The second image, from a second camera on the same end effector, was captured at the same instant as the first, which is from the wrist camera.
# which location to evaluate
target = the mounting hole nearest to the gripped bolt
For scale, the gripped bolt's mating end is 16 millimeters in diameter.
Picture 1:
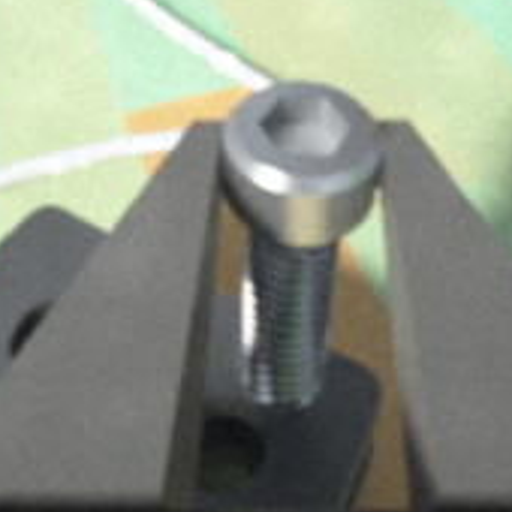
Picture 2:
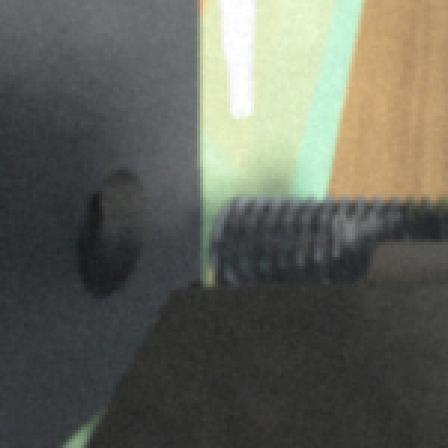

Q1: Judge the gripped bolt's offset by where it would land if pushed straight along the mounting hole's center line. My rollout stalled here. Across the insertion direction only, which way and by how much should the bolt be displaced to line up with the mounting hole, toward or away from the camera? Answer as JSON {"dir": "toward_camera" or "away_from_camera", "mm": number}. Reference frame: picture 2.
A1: {"dir": "toward_camera", "mm": 12.1}

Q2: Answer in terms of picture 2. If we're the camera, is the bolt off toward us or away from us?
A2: away from us

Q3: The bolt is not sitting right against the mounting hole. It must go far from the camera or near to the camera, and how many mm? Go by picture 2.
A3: Near to the camera, by 12.1 mm.

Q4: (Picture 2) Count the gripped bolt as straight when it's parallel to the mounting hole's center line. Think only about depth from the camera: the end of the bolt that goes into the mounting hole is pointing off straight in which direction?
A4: Toward the camera

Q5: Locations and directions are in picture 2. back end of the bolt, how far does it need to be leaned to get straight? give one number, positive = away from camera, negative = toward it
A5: -3°

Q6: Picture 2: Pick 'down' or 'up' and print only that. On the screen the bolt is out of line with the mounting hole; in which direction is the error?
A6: down

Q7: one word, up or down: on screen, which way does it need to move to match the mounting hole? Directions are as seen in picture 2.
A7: up

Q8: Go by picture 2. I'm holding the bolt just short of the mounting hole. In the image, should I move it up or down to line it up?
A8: up
